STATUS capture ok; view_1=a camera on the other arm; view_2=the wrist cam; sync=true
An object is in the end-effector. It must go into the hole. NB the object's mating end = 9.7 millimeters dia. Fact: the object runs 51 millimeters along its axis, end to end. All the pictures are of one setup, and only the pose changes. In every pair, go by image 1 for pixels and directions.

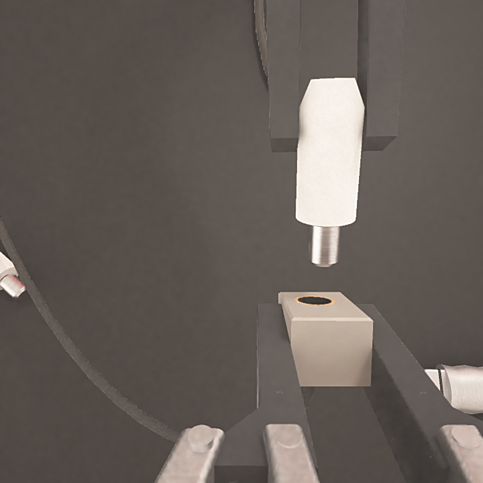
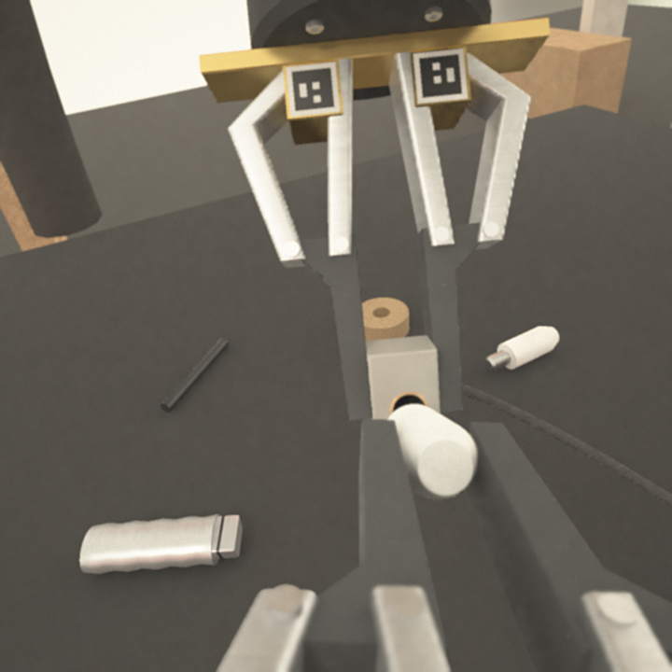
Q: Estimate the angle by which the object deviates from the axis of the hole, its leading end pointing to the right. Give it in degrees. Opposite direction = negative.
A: -1
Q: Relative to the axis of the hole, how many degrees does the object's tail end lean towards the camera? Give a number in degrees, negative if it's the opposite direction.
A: +15
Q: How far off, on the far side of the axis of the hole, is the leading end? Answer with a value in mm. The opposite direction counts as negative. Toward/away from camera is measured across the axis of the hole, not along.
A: +1

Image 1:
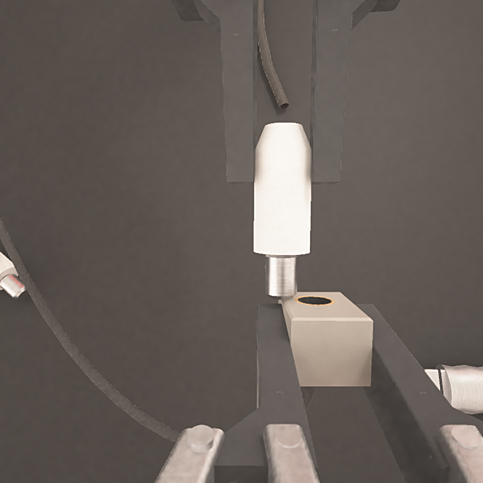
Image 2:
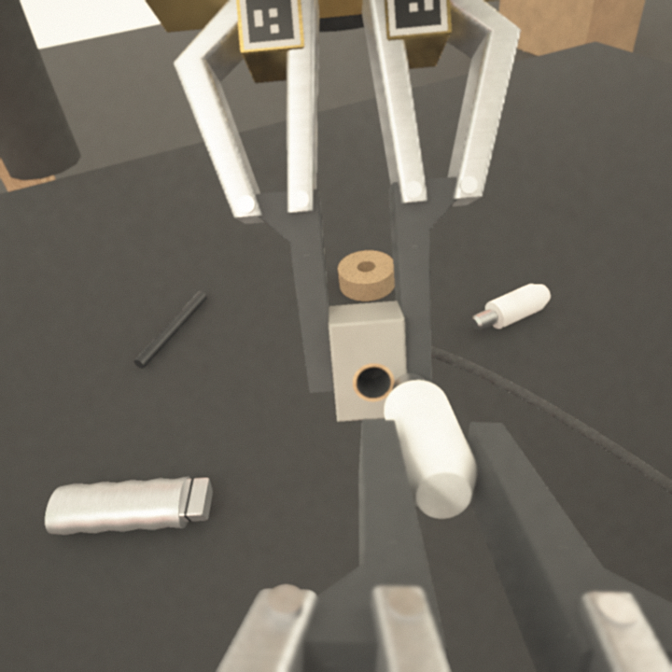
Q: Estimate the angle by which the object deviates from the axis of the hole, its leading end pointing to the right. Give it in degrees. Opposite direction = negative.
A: 0
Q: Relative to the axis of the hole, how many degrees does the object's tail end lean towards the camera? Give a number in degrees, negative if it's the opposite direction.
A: 0
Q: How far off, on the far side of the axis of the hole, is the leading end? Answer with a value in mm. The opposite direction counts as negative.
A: 0

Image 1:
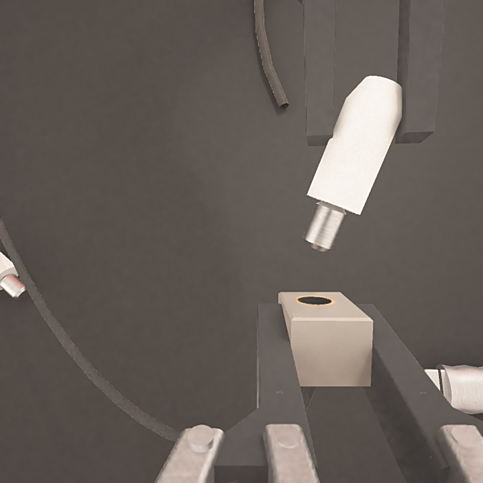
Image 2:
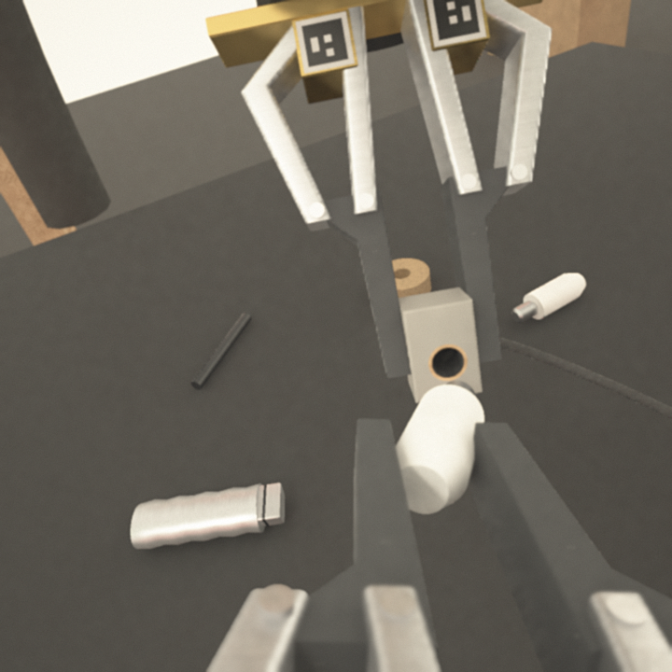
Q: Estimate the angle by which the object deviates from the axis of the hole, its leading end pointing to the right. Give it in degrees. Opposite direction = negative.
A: -21
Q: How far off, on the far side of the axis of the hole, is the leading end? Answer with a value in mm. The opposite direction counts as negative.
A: +4
